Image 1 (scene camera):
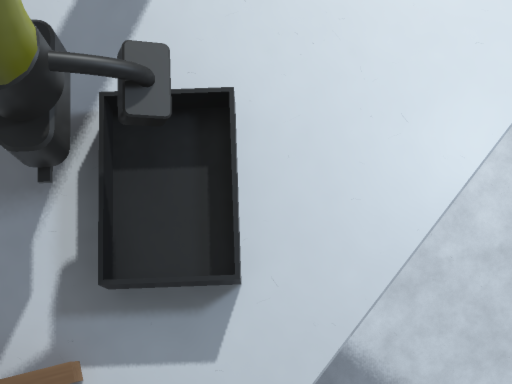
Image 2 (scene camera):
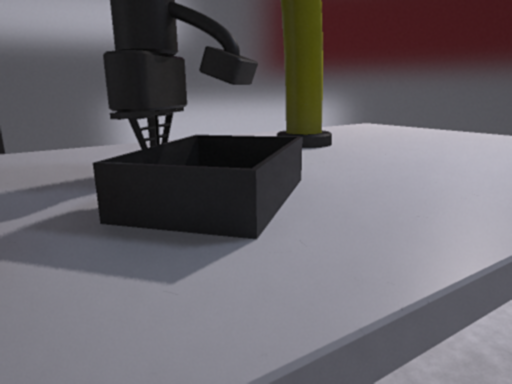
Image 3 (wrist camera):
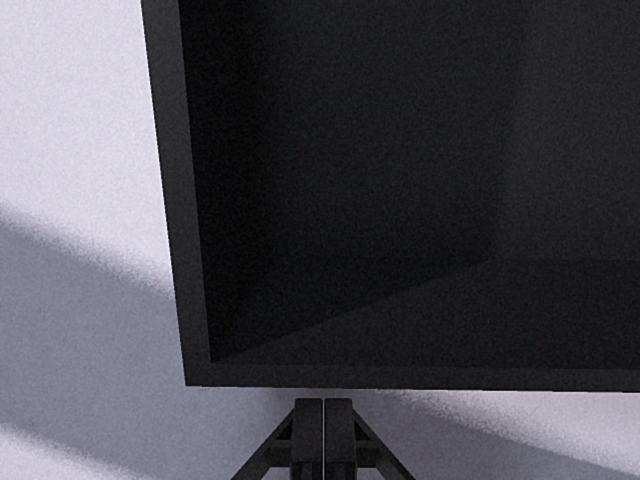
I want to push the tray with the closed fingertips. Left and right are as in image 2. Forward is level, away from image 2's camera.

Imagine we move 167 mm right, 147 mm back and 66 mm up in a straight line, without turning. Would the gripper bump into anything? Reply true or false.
true
